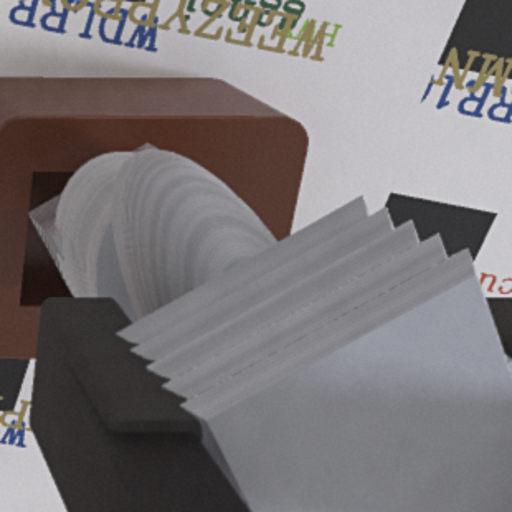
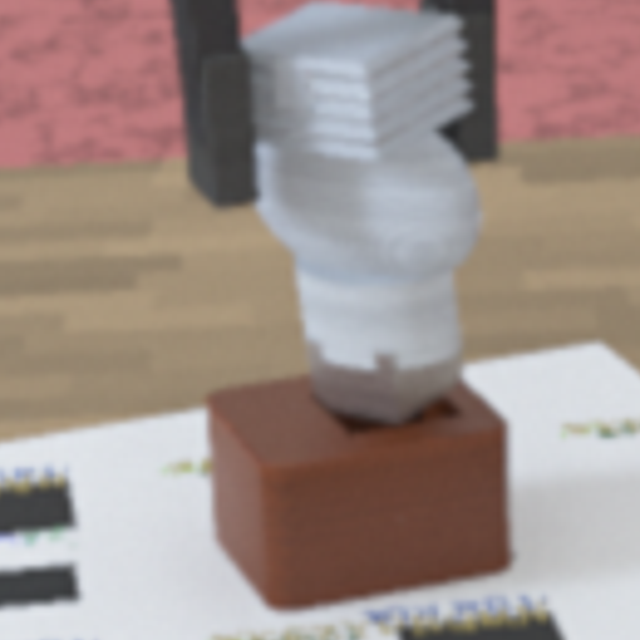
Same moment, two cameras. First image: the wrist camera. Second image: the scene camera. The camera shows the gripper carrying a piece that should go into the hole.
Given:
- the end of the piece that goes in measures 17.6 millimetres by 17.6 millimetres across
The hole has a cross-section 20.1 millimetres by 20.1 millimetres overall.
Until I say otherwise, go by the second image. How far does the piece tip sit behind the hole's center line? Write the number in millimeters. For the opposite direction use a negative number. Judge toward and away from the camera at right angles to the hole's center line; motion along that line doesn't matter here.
-3.2
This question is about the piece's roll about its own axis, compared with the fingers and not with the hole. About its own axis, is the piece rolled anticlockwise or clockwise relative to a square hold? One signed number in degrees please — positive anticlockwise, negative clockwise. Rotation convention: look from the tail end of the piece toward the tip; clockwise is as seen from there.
32
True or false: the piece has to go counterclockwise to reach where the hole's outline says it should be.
False.
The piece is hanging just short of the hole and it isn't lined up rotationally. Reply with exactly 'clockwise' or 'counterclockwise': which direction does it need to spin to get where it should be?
clockwise
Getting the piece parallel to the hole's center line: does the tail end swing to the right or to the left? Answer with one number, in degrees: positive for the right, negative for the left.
6
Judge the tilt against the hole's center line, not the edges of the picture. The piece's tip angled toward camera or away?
away
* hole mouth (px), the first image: x=97, y=241
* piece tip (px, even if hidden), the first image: x=106, y=224
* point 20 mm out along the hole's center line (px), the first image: x=139, y=297
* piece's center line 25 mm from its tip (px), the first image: x=187, y=295
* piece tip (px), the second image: x=391, y=397
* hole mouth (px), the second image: x=386, y=404
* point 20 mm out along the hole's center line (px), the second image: x=382, y=289
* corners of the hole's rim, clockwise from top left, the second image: x=309, y=393, x=422, y=374, x=465, y=415, x=349, y=435
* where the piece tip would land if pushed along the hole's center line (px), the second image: x=392, y=411
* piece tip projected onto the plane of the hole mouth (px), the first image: x=101, y=218
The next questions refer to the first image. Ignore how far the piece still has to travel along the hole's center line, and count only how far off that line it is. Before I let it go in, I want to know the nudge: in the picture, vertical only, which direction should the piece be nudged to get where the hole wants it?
Down
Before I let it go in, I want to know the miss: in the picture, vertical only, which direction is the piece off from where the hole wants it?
Up
